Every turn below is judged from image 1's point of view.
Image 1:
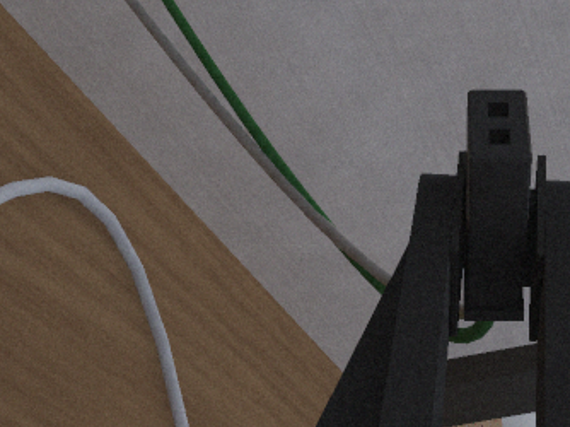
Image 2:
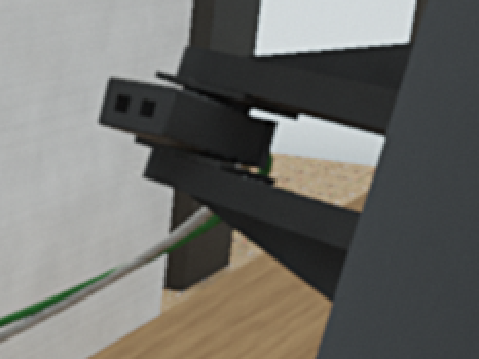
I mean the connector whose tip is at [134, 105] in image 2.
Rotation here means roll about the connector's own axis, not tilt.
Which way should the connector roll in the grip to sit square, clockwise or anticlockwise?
clockwise
